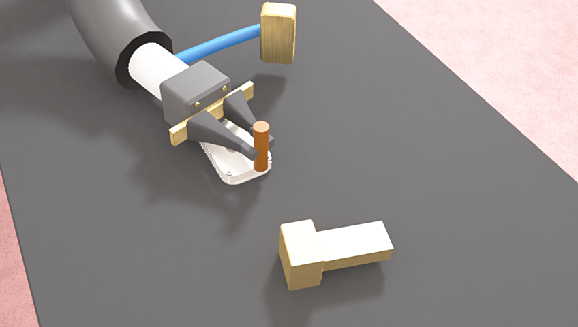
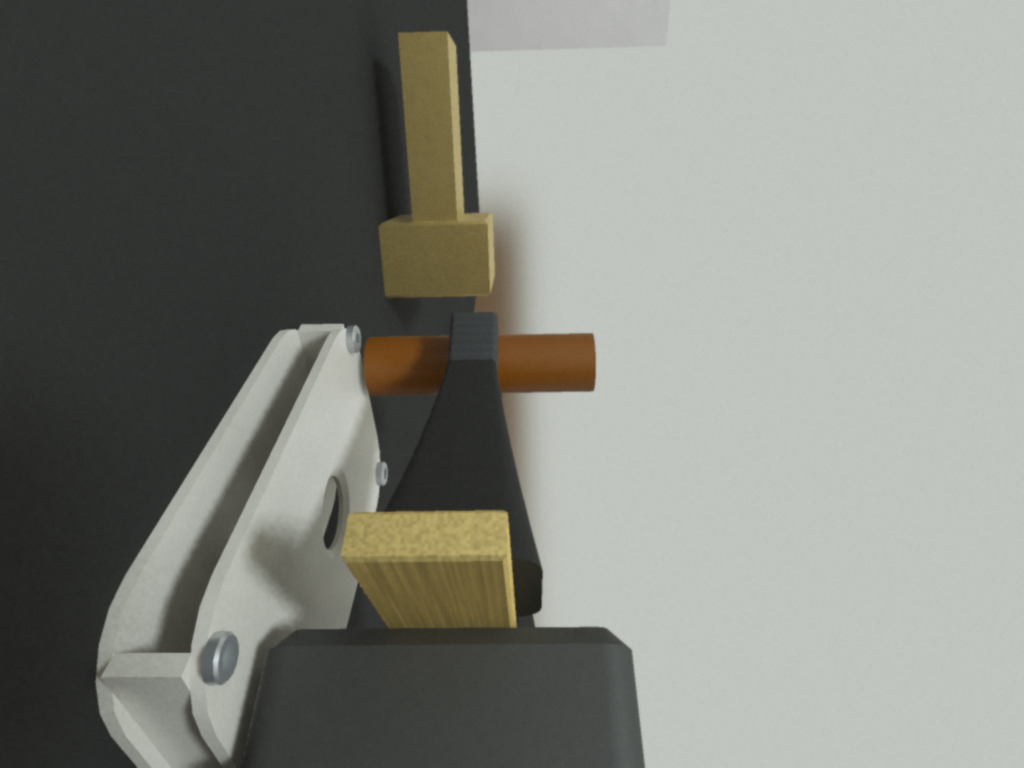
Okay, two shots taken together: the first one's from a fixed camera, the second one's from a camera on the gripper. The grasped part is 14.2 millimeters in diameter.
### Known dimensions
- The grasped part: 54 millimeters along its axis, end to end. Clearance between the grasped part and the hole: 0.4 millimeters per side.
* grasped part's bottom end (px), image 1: (260, 166)
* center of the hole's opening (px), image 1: (233, 146)
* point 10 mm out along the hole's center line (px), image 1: (233, 139)
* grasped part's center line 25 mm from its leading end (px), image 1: (260, 148)
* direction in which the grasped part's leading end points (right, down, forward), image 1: [-0.05, 0.66, 0.75]
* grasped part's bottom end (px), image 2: (371, 366)
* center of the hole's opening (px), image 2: (336, 512)
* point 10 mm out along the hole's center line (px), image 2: (385, 511)
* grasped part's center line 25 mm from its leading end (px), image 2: (473, 364)
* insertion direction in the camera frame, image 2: [-1.00, 0.02, 0.02]
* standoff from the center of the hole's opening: 1.7 mm
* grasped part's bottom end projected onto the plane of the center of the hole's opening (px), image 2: (364, 366)
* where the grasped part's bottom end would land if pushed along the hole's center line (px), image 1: (260, 167)

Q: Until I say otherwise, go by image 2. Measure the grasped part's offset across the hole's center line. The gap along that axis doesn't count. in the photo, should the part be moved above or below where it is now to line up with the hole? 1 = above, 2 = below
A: 2

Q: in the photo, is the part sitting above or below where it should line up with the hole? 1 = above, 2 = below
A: 1

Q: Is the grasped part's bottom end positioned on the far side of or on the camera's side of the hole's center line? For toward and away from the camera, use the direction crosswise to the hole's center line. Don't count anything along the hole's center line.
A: far side

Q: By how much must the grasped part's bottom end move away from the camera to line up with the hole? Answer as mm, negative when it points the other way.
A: -21.3

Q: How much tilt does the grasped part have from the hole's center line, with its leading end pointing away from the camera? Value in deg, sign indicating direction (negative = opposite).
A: 0

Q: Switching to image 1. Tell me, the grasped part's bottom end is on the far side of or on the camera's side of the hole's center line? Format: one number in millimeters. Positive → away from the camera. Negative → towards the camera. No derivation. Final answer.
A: -28.6

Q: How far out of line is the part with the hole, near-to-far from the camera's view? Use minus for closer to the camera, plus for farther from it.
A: -28.6 mm

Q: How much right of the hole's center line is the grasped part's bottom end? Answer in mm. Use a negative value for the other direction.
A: 26.1

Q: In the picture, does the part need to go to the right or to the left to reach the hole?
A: It needs to go to the left.
